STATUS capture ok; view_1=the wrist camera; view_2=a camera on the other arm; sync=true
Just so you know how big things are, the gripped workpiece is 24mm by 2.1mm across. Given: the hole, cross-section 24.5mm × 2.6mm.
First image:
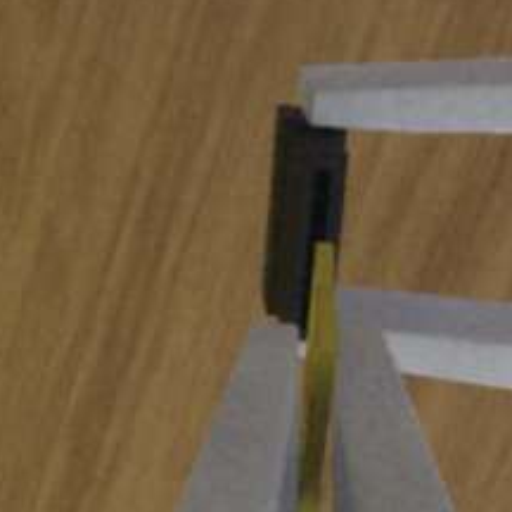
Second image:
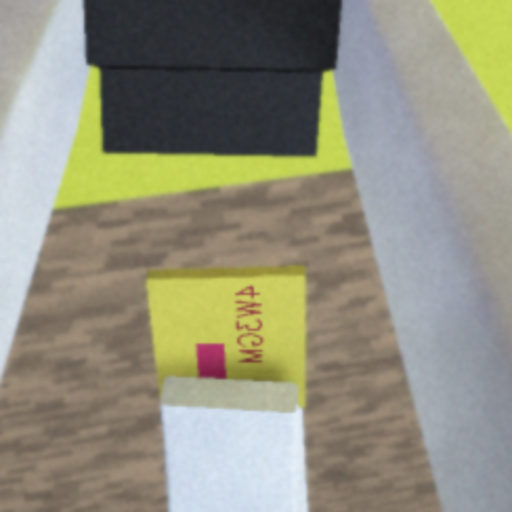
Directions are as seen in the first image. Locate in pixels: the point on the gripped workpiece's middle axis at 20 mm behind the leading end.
(315, 398)
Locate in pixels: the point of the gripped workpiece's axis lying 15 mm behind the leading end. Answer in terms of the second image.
(229, 337)
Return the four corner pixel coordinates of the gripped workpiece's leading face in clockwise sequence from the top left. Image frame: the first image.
(317, 241), (333, 243), (315, 411), (299, 409)
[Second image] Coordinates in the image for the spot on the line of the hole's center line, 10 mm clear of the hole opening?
(208, 198)
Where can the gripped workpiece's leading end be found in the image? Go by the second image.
(225, 272)
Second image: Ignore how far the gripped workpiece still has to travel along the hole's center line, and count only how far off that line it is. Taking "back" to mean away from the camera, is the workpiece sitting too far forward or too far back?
too far back
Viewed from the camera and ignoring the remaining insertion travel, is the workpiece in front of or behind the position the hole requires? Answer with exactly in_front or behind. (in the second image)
behind
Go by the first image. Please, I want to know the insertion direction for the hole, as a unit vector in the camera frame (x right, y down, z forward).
[-0.08, -0.40, 0.91]
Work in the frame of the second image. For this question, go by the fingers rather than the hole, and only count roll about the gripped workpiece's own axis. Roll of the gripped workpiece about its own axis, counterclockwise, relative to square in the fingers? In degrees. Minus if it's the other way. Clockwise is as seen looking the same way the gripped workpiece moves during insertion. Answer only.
-5
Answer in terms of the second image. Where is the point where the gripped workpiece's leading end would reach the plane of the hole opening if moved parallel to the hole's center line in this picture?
(229, 132)
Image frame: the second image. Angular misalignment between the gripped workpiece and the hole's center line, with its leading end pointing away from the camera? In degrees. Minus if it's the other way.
-6
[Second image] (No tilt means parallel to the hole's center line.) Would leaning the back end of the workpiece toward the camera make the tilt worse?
No
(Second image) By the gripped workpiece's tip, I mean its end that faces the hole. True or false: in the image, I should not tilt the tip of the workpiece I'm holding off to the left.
True
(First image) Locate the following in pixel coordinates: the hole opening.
(315, 251)
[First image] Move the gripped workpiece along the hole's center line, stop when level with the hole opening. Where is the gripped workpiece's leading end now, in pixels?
(299, 268)
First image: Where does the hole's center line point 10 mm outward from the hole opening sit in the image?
(322, 272)
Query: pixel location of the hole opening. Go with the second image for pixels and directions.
(209, 141)
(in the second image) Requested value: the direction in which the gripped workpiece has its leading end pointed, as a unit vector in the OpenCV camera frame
[-0.04, -0.83, -0.56]
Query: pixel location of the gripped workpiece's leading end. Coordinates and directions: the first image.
(316, 329)
